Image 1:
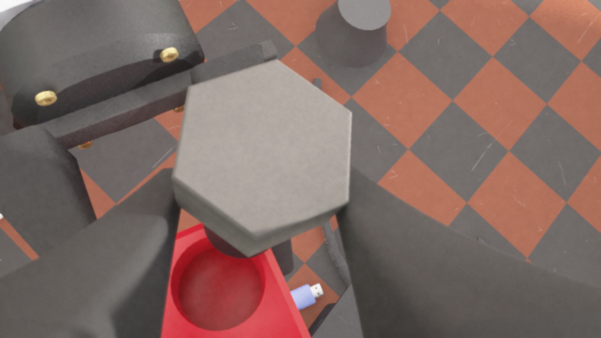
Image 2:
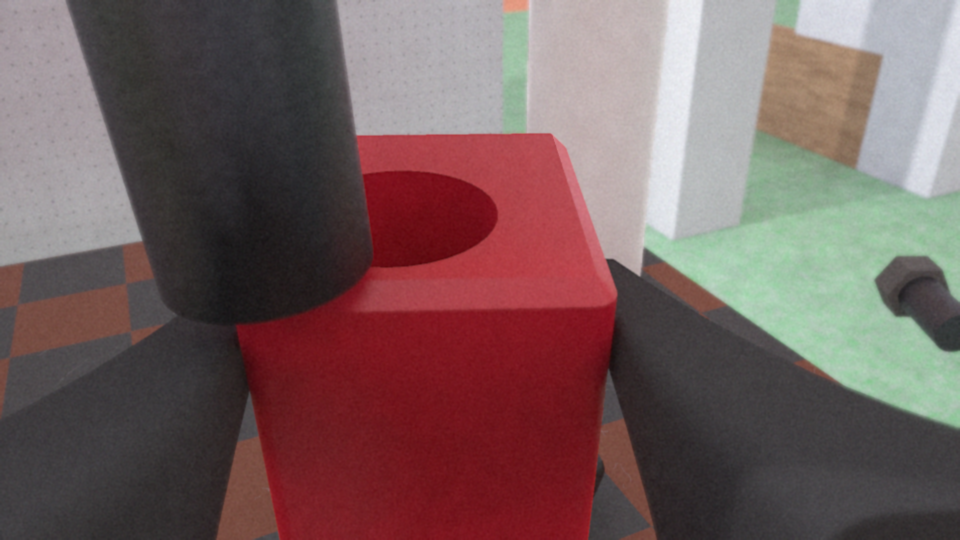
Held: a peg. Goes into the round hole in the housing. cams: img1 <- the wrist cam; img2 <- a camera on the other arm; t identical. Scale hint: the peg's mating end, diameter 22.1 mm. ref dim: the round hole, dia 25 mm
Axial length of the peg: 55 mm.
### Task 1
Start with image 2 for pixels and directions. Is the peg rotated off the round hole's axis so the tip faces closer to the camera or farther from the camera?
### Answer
Closer
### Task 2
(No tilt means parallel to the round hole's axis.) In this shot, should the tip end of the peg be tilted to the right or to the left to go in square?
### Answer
It should be tilted to the left.
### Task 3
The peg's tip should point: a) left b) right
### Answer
a
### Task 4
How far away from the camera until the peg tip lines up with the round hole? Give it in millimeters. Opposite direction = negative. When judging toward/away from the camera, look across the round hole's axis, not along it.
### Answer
11
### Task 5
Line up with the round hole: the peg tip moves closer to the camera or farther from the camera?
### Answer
Farther
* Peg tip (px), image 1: (243,218)
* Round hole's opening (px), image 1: (218,281)
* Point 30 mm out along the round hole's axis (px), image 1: (213,264)
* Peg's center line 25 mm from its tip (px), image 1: (251,192)
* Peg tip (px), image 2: (268,265)
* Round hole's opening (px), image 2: (395,213)
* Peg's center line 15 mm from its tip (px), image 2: (237,129)
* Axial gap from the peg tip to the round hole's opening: 1 mm
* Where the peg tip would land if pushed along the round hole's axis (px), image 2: (269,272)
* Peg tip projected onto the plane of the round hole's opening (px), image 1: (243,219)
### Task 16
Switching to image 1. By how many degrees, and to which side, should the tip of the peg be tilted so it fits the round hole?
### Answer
4° to the right
